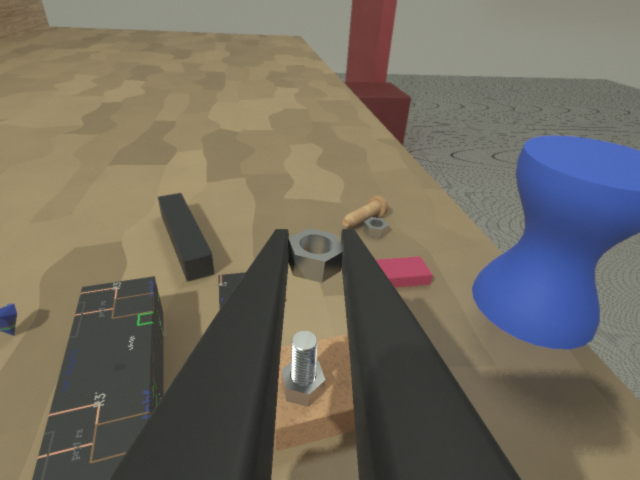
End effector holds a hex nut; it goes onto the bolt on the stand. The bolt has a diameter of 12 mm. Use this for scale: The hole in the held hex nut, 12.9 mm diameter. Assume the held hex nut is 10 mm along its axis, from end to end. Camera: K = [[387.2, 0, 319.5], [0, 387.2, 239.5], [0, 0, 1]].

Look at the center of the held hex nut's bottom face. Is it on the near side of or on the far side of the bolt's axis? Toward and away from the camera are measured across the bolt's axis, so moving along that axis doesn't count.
Far side

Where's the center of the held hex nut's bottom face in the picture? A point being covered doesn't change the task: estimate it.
(313, 265)

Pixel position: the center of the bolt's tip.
(304, 339)

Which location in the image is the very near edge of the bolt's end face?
(304, 350)

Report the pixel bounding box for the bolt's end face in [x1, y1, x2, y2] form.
[291, 330, 317, 349]

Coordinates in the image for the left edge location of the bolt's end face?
(291, 339)

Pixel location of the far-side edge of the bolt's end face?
(305, 330)

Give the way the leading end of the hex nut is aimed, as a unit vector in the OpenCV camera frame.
[-0.11, 0.82, 0.56]

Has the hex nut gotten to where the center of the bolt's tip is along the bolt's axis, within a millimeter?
No

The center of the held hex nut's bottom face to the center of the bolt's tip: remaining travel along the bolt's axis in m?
0.041 m

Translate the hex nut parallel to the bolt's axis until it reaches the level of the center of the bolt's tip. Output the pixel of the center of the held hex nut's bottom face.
(309, 337)

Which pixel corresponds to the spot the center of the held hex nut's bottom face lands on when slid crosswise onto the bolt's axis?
(307, 267)
